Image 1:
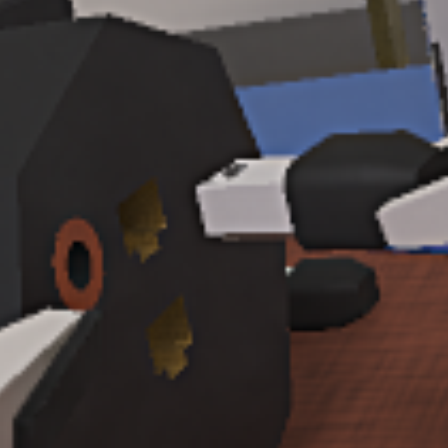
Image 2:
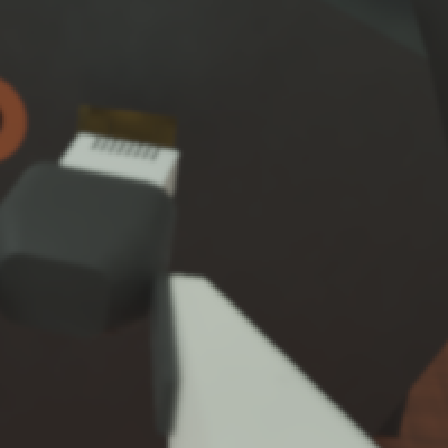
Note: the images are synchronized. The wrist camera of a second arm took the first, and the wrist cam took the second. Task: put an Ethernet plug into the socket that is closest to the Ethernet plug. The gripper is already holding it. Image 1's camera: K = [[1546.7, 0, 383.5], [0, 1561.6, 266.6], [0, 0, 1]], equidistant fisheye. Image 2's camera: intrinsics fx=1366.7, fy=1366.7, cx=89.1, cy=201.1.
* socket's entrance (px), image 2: (125, 137)
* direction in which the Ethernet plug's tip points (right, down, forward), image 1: [-0.89, 0.02, 0.45]
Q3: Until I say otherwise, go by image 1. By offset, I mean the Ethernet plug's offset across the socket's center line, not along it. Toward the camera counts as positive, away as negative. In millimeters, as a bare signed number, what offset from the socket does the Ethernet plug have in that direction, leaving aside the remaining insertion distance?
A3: -0.7
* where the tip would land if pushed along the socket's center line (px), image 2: (136, 128)
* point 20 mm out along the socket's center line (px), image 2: (107, 206)
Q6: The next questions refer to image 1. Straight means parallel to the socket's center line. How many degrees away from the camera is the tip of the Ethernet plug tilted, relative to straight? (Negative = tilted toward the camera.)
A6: 7°
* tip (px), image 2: (126, 168)
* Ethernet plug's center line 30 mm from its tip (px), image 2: (59, 284)
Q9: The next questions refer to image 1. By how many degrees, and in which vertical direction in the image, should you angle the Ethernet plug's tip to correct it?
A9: 2° down
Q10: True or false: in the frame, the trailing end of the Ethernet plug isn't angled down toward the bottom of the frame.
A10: False
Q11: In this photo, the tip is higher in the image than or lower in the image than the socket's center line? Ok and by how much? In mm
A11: higher, 1.8 mm
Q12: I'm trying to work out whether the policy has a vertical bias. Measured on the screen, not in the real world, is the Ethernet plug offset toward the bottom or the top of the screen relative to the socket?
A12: Top
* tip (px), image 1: (221, 196)
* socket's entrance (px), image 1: (141, 215)
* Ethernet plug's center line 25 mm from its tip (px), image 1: (383, 189)
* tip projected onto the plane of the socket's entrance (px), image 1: (143, 202)
